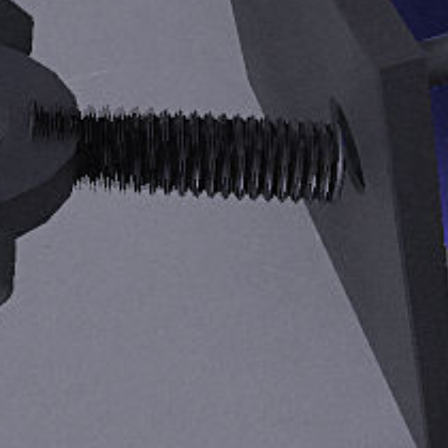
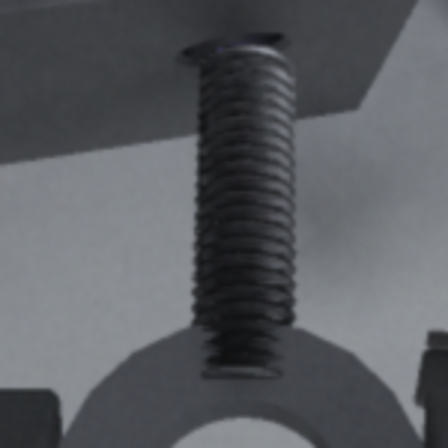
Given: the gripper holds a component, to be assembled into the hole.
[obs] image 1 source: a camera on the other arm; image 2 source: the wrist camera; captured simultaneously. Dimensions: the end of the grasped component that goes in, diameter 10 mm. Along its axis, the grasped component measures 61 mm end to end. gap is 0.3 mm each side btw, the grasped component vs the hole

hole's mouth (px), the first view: (346, 146)
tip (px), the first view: (336, 163)
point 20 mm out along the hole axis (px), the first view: (178, 198)
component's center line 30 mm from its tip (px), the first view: (66, 146)
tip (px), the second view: (246, 67)
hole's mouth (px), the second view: (233, 50)
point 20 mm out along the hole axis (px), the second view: (266, 244)
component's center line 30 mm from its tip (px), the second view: (243, 346)
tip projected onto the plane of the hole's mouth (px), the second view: (244, 51)
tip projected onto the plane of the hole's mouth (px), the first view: (350, 158)

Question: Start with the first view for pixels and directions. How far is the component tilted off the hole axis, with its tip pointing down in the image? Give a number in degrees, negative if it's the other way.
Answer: 20

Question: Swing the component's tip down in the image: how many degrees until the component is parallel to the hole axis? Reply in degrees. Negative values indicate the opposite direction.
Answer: -20

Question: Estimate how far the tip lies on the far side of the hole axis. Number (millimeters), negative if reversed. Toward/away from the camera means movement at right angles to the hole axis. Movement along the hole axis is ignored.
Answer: 0

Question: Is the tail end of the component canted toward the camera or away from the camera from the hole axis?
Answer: toward

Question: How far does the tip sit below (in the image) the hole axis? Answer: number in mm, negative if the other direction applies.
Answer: 1
